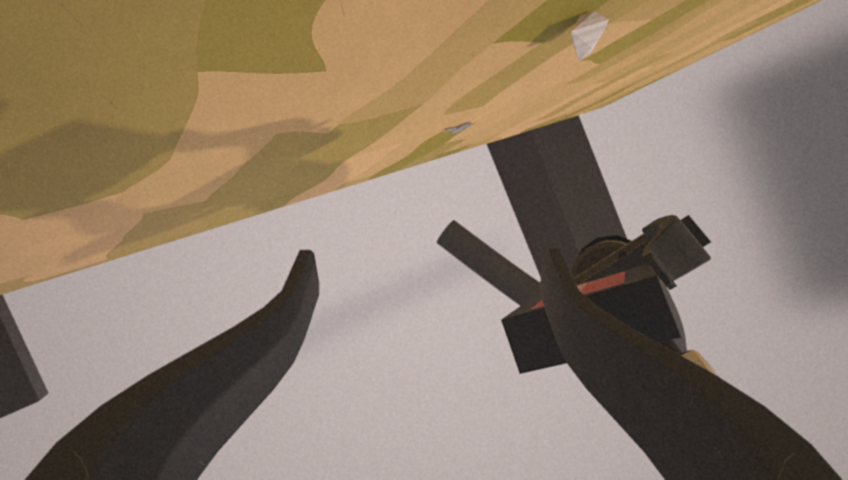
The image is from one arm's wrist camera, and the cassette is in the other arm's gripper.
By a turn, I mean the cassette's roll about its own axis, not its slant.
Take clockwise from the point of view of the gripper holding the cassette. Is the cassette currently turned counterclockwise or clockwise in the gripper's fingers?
Counterclockwise
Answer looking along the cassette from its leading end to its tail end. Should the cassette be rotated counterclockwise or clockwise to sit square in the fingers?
Counterclockwise
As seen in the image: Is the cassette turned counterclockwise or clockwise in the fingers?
Clockwise
